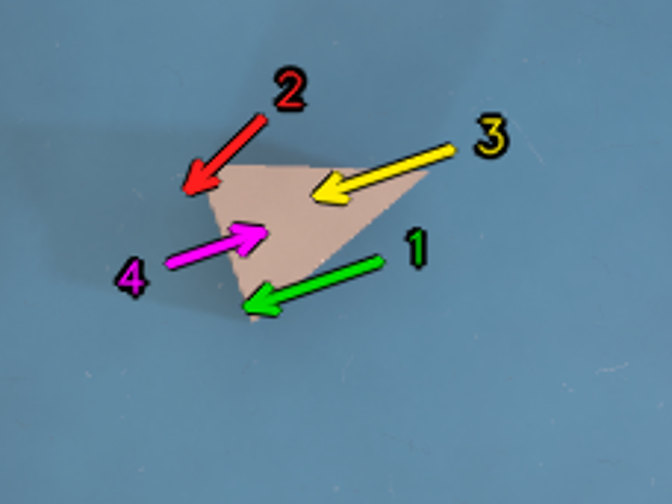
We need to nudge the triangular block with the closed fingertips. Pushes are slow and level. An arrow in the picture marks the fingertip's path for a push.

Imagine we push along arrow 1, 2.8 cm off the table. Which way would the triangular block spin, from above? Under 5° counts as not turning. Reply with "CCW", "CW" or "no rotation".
CW
